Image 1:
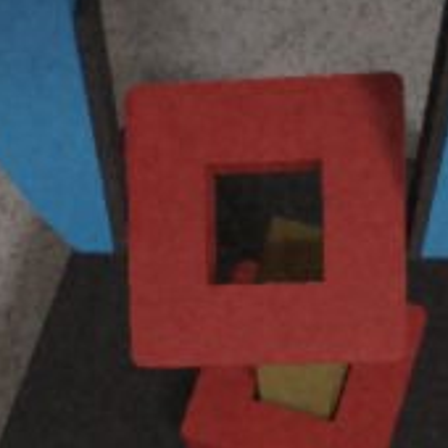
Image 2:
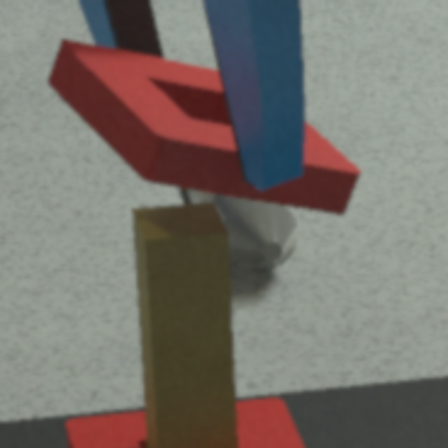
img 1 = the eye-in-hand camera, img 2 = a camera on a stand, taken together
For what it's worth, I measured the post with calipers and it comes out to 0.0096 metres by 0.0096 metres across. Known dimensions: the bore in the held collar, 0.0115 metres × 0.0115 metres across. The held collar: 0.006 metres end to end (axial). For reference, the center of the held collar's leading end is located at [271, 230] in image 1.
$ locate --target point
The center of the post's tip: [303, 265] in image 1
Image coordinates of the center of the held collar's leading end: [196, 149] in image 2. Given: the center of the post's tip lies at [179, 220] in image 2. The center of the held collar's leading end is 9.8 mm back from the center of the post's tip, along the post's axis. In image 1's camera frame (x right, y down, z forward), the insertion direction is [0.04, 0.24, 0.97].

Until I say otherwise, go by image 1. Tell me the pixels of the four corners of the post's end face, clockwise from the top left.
[274, 216], [357, 238], [333, 315], [248, 293]

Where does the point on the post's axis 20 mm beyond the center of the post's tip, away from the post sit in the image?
[302, 166]

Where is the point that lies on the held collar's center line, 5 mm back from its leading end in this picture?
[264, 223]

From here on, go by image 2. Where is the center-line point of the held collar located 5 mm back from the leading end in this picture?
[210, 110]

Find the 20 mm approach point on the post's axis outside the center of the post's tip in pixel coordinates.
[170, 59]

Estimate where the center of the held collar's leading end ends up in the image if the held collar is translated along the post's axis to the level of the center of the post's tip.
[200, 228]

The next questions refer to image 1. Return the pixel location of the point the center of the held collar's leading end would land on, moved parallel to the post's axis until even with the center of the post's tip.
[274, 274]

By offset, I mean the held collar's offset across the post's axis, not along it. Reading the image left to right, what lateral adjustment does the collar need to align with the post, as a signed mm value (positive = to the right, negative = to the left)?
+3.2 mm

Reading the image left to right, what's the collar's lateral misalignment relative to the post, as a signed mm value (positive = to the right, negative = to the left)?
-3.2 mm

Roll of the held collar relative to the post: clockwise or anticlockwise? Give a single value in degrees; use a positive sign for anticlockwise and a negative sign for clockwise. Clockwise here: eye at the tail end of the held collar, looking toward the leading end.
16.5

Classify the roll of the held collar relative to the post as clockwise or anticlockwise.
anticlockwise

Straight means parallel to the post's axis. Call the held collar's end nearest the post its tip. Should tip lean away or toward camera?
toward

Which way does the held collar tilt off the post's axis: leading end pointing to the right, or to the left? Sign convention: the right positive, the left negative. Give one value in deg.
6.4

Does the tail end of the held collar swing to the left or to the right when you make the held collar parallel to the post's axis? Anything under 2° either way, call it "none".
right

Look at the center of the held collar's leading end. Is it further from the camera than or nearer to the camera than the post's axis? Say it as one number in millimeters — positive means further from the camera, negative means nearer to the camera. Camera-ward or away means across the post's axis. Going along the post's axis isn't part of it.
-0.9

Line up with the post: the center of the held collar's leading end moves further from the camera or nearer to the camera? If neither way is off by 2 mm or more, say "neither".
neither

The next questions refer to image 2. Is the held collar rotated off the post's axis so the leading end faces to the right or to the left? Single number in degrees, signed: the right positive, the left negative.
-21.2
